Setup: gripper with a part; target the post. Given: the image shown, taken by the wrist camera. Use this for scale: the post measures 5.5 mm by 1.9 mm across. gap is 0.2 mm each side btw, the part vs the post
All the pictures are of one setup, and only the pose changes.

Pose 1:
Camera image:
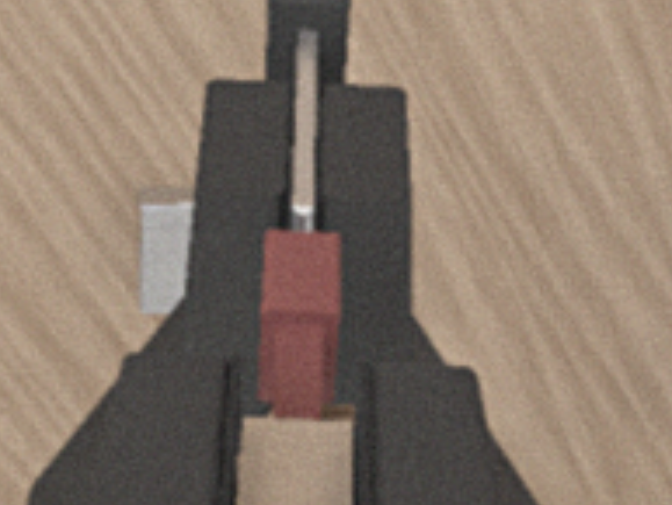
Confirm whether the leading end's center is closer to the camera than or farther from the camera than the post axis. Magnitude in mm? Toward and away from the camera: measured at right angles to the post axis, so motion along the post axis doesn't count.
0.0 mm

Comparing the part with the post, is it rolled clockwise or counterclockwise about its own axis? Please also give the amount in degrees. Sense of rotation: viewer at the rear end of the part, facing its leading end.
0 degrees

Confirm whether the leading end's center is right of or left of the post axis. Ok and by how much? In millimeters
0.0 mm
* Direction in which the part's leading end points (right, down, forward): [0.03, -0.59, 0.81]

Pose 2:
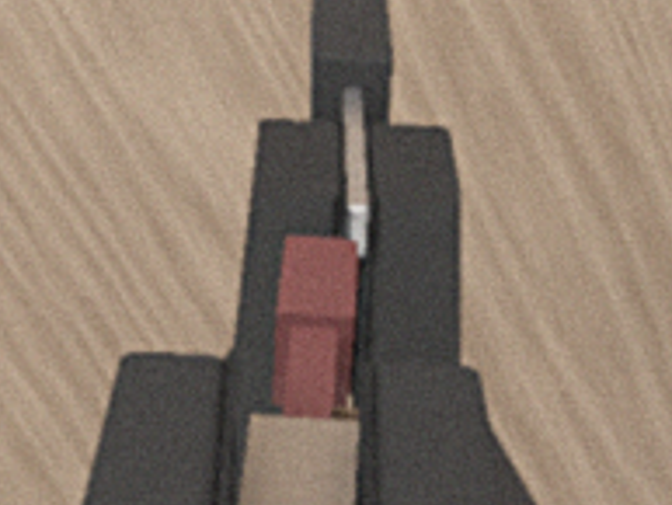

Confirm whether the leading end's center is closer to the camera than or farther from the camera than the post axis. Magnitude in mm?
Closer, 1.0 mm

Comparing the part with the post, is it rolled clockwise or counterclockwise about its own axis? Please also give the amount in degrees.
0 degrees

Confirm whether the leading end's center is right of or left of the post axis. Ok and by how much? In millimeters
Left, 3.6 mm
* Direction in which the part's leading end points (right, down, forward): [0.08, -0.56, 0.82]

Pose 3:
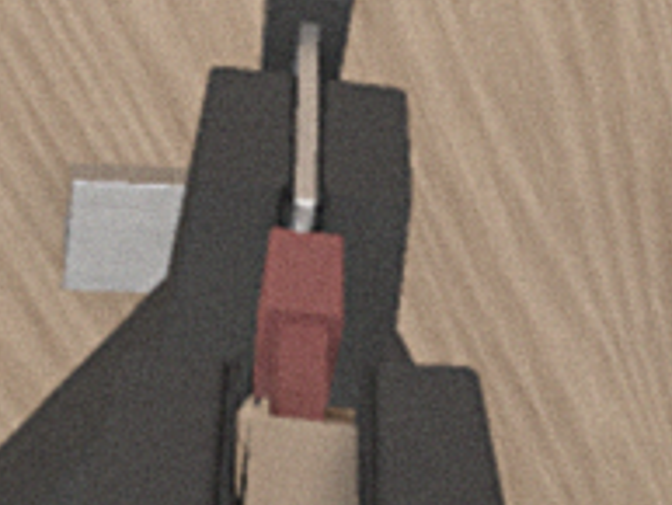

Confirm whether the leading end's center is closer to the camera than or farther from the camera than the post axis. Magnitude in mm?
0.0 mm

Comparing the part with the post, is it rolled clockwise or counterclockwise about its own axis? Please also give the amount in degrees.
0 degrees

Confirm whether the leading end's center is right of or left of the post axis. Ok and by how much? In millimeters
0.0 mm
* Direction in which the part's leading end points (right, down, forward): [0.03, -0.59, 0.81]

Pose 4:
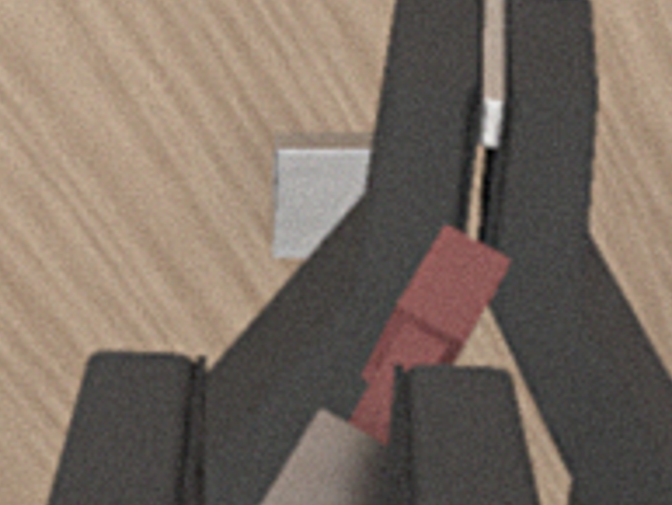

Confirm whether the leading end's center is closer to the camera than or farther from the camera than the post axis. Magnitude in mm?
Farther, 2.5 mm

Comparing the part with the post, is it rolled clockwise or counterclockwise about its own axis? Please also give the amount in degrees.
Clockwise, 16 degrees

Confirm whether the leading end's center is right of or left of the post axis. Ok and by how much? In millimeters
Left, 2.6 mm
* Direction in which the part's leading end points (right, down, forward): [0.42, -0.59, 0.69]

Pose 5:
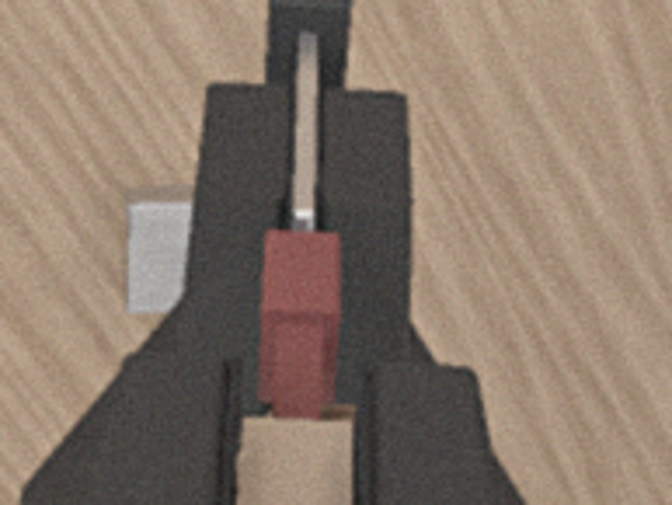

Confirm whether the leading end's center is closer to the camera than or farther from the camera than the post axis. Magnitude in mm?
0.0 mm

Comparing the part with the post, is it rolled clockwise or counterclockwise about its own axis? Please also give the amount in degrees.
Counterclockwise, 1 degree

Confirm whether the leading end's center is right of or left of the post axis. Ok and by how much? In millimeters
0.0 mm
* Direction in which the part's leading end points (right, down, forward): [0.03, -0.59, 0.81]

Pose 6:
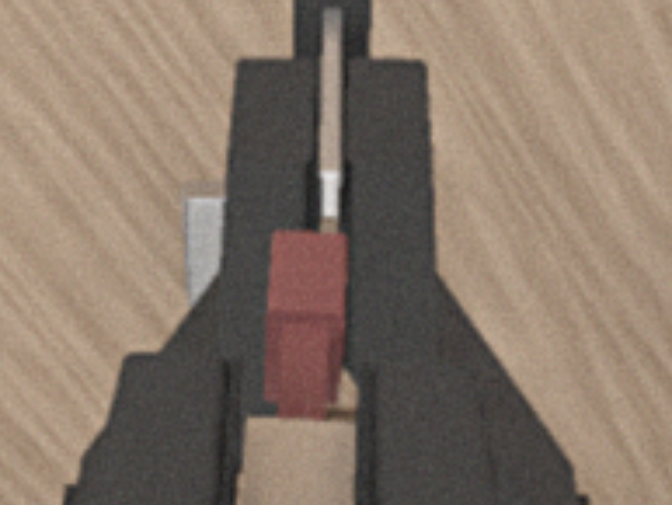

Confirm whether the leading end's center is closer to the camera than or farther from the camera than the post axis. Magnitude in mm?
Closer, 2.8 mm

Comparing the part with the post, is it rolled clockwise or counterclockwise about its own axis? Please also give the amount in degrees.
Clockwise, 2 degrees

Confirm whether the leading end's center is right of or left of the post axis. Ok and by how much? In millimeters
Left, 1.9 mm
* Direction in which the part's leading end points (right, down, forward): [0.05, -0.58, 0.81]
